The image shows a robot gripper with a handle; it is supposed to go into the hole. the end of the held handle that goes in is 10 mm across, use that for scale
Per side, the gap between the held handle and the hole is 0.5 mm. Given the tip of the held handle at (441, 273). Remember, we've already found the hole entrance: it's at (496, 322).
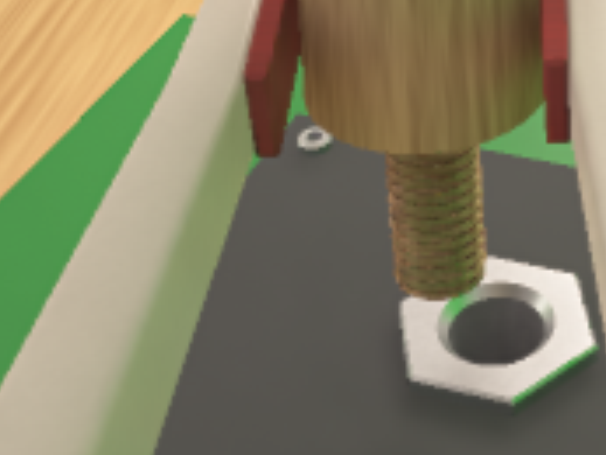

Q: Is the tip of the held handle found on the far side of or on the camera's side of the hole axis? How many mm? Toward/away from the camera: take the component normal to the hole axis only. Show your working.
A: Leading end at (441, 273), hole at (496, 322)
Gap along the axis ≈ 9.8 mm
Pushed straight in, it lands at (447, 341)
Its miss has a component of 13.2 px towards the camera
Scale that way ≈ 6.39 px/mm
Offset = 13.2 / 6.39 = 2.1 mm
Final answer: Camera's side, 2.1 mm

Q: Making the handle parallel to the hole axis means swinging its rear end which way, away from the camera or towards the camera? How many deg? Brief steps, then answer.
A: Leading end at (441, 273)
30 mm back along its center line: (423, 32)
If it were straight, that would be at (420, 42)
The difference has a component of 10.4 px away from the camera
At about 5.59 px/mm, that's 10.4 / 5.59 = 1.9 mm
Its rear end leans asin(1.9 / 30) = 4° that way, so its leading end points towards the camera
Final answer: Towards, 4°
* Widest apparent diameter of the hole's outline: 98 px
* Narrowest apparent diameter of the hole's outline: 68 px
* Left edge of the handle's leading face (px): (396, 277)
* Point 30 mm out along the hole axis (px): (480, 105)
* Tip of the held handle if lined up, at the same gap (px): (491, 255)
